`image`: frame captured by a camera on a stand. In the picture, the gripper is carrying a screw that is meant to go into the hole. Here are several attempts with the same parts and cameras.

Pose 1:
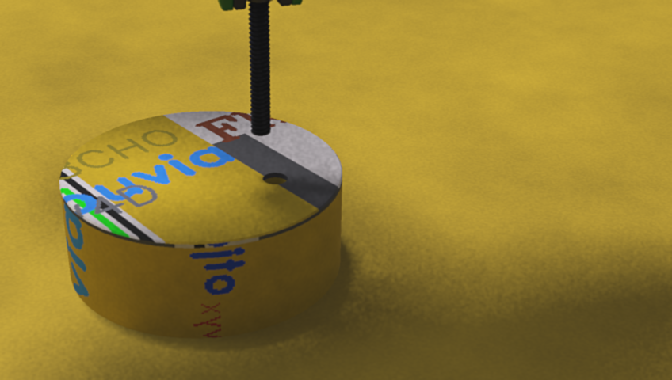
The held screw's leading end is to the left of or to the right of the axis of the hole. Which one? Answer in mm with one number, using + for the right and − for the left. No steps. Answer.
-3

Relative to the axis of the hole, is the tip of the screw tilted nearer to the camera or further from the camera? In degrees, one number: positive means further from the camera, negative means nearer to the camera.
-0.1

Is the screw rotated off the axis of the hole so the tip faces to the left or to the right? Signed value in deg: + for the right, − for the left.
0.0

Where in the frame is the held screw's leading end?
(260, 132)

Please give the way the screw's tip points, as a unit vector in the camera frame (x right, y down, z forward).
[-0.02, 0.87, 0.48]

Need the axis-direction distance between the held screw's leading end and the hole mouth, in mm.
10

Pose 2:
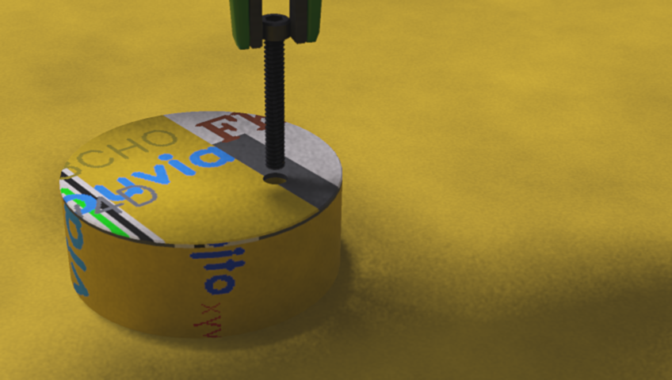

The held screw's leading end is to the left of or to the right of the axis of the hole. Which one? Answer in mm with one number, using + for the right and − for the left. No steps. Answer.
0

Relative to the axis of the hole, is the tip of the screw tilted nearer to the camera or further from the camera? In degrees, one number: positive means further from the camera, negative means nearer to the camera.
0.0

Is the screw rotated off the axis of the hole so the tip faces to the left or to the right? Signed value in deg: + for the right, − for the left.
0.0

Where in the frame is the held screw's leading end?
(275, 165)

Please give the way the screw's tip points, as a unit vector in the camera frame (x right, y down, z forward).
[-0.02, 0.87, 0.48]

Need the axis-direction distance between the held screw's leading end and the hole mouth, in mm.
3

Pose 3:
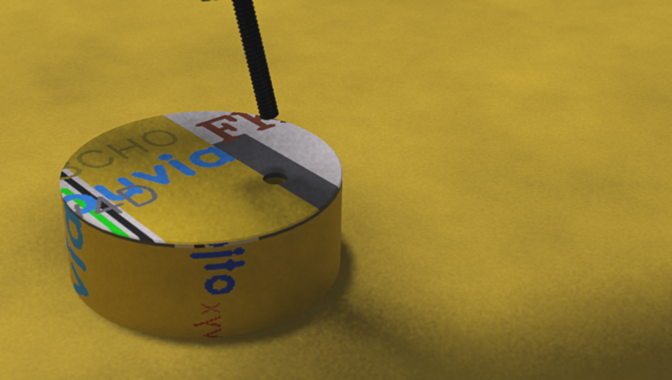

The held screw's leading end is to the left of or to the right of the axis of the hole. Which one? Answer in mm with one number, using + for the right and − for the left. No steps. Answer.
-1

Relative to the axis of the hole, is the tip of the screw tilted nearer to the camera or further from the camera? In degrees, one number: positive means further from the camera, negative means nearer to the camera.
2.6

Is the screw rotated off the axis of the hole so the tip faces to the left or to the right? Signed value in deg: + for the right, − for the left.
11.4

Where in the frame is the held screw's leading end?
(269, 115)

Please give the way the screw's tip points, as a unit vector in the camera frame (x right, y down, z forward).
[0.17, 0.83, 0.52]

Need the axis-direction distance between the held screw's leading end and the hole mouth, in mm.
12

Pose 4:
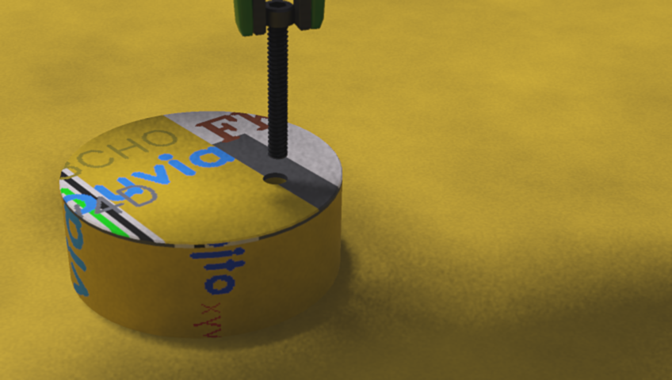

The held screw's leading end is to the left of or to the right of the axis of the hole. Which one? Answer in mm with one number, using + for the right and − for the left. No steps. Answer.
1

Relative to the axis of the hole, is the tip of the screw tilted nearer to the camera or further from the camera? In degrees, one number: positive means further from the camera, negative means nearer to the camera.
0.0

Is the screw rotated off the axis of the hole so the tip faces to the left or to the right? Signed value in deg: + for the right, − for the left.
-0.2

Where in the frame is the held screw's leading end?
(277, 155)

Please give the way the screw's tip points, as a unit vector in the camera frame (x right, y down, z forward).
[-0.03, 0.87, 0.48]

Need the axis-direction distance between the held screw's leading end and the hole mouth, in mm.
6

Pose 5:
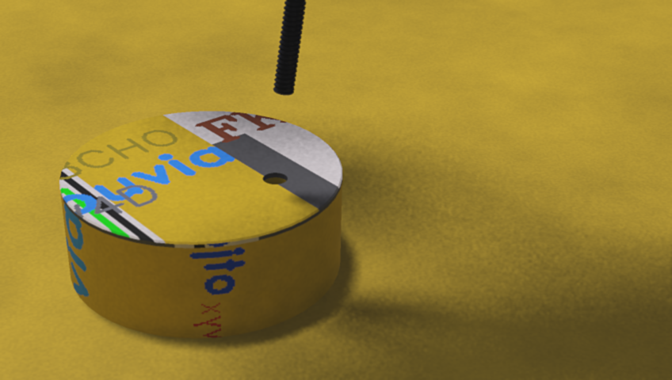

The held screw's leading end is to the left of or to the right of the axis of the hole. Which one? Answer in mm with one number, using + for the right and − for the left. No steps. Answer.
2

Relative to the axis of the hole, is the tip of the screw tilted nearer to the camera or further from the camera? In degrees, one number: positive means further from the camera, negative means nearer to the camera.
-2.7

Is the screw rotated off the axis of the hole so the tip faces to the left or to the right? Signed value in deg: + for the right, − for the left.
-7.3

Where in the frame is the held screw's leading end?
(283, 91)

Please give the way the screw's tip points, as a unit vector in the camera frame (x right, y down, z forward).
[-0.15, 0.89, 0.43]

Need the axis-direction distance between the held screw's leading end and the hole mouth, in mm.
21

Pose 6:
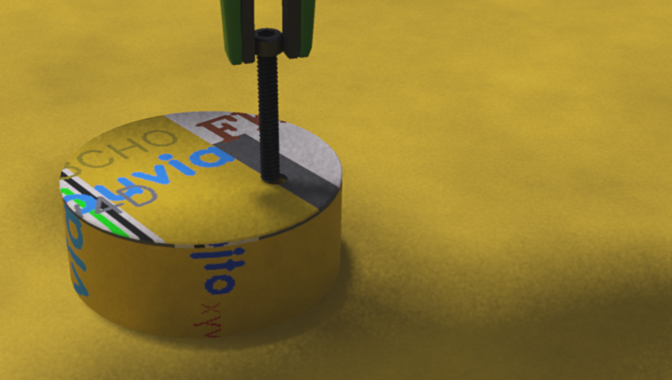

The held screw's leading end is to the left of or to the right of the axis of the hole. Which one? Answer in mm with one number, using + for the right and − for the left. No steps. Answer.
-1

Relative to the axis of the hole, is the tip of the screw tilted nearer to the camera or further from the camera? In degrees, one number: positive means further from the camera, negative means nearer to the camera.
2.0

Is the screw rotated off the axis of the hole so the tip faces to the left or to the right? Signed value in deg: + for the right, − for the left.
0.8

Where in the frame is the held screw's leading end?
(270, 177)

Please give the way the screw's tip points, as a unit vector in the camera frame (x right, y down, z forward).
[-0.01, 0.86, 0.52]

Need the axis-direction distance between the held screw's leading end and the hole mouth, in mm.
1
